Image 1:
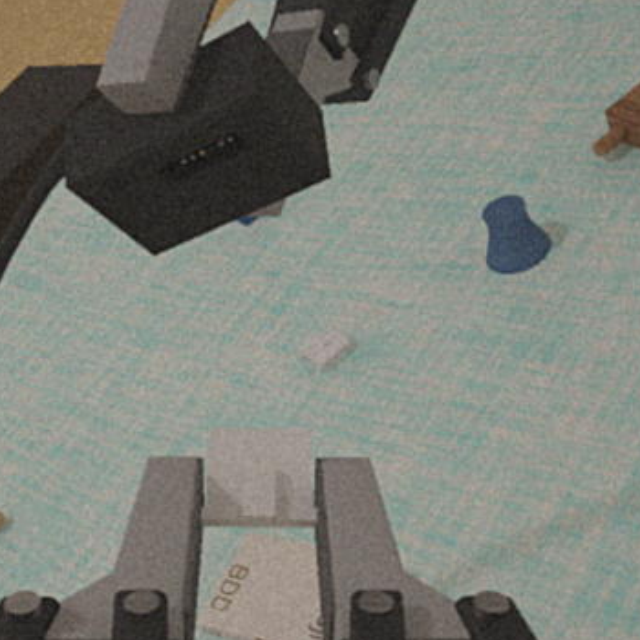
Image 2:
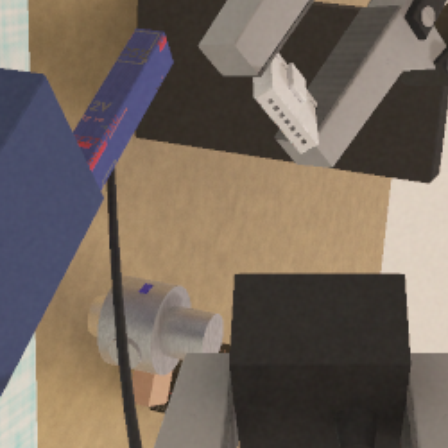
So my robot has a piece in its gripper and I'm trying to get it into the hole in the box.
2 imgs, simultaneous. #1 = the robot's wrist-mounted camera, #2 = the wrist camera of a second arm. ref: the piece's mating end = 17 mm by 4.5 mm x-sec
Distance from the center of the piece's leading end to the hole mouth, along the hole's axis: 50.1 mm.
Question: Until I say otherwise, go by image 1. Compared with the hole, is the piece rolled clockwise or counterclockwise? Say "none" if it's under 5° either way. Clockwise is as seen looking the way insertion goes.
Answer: clockwise
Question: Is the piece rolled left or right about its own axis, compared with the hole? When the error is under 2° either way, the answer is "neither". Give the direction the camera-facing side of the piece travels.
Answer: right
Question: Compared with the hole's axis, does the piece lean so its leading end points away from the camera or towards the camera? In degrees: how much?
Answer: 7.2° towards
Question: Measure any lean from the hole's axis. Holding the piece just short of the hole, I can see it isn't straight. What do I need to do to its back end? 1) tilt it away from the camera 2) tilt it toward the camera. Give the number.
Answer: 2
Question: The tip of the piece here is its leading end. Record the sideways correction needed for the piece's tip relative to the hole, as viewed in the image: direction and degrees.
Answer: Left, 4.7°
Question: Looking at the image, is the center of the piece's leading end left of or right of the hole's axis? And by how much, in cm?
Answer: 0.6 cm right
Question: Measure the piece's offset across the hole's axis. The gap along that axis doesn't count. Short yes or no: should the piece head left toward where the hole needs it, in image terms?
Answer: Yes
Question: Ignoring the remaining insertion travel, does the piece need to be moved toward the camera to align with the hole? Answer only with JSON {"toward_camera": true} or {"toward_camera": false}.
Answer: {"toward_camera": true}
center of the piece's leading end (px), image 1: (259, 432)
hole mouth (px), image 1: (202, 159)
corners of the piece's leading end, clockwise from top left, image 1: (207, 427), (311, 428), (310, 437), (209, 436)
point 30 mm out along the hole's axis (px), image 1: (211, 299)
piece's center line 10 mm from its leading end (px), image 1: (259, 490)
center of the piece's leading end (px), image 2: (287, 121)
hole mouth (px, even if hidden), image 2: (353, 327)
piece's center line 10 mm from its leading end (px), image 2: (284, 93)
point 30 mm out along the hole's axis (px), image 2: (350, 197)
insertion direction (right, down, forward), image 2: [0.00, 0.81, -0.59]
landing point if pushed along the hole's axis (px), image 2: (282, 327)
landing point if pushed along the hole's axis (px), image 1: (240, 194)
